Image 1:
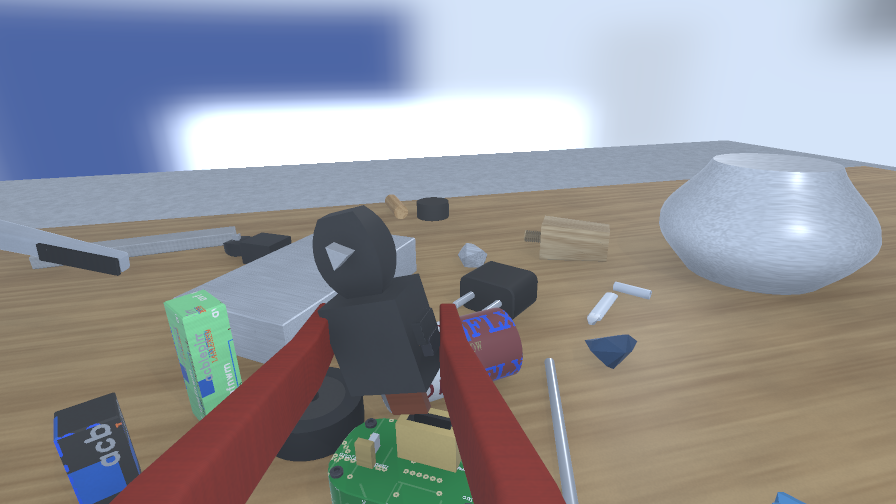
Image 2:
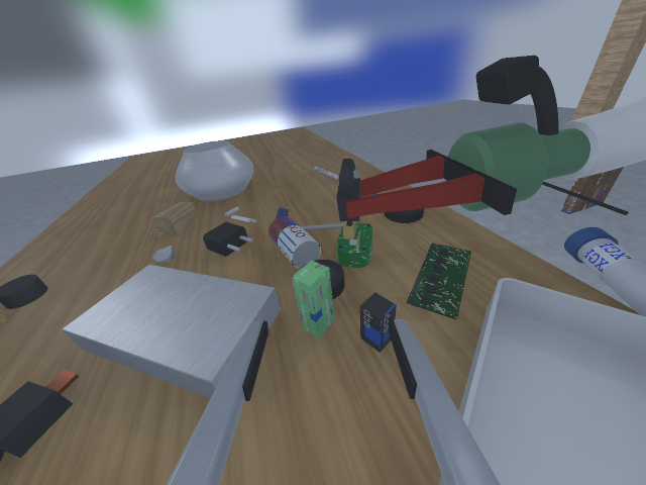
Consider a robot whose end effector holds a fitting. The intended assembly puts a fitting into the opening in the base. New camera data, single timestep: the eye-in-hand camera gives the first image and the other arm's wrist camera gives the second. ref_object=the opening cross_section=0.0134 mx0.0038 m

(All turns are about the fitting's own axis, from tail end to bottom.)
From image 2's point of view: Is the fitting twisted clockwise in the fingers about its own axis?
Yes

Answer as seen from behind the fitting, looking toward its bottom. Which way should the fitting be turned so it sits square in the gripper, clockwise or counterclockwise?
Counterclockwise

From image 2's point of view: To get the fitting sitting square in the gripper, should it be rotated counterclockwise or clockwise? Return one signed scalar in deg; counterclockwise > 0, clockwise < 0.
+20

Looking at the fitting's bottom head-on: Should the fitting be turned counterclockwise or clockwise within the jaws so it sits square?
Clockwise
